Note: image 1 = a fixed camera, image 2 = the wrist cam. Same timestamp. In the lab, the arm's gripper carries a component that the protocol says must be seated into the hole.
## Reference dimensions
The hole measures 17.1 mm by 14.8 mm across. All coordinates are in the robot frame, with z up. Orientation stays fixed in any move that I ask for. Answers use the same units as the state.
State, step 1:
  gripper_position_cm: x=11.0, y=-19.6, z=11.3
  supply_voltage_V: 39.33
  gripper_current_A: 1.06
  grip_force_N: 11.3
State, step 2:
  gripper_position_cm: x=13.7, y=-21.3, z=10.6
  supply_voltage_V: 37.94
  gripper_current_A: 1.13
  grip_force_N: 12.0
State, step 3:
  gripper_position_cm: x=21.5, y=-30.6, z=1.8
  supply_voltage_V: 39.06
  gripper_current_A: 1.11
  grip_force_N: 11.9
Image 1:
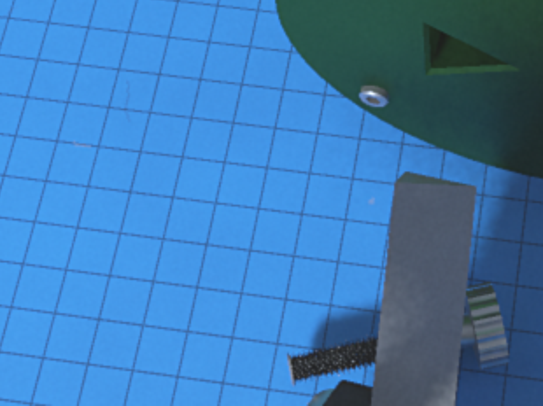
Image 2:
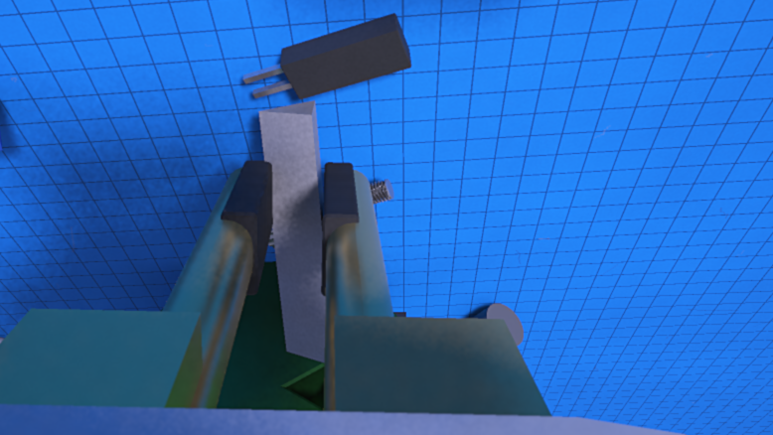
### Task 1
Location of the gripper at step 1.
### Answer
x=11.0, y=-19.6, z=11.3

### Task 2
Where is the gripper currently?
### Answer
x=21.5, y=-30.6, z=1.8
